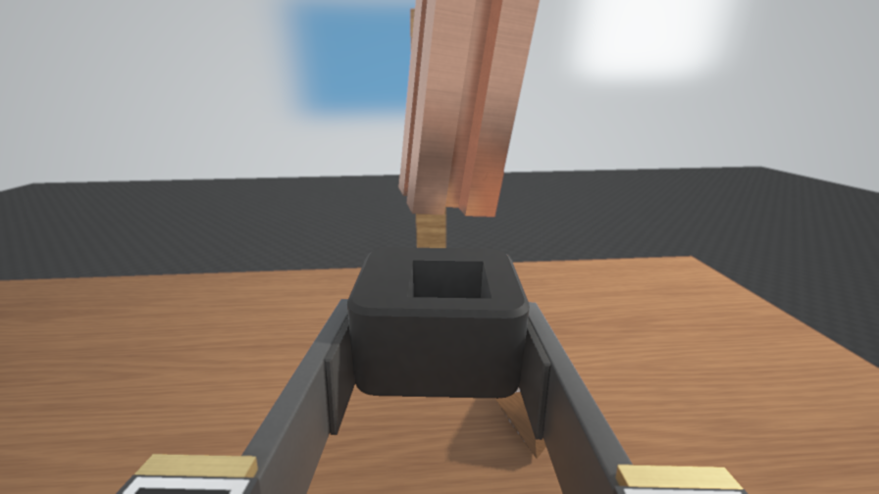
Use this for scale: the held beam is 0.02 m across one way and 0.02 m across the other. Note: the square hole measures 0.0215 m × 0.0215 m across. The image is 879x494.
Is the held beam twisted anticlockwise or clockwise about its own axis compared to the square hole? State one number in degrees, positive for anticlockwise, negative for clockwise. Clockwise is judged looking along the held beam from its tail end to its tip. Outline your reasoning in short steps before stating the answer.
Across its tip, its midline runs from (404, 199) to (480, 202)
Matched to the square hole, that would run from (404, 195) to (482, 205)
So it's rolled about 15° anticlockwise
Answer: 15
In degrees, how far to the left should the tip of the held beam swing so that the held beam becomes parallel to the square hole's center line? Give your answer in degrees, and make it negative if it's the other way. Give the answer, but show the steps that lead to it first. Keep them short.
Tip at (443, 200)
30 mm back along its center line: (462, 72)
If it were straight, that would be at (446, 70)
The difference has a component of 16.1 px to the right
At about 4.52 px/mm, that's 16.1 / 4.52 = 3.6 mm
Its tail end leans asin(3.6 / 30) = 7° that way, so its tip points to the left
Answer: -7
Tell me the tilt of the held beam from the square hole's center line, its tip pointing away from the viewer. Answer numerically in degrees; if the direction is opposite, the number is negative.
1
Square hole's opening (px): (448, 277)
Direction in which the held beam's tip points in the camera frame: [-0.13, 0.90, 0.42]
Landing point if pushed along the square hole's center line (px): (442, 278)
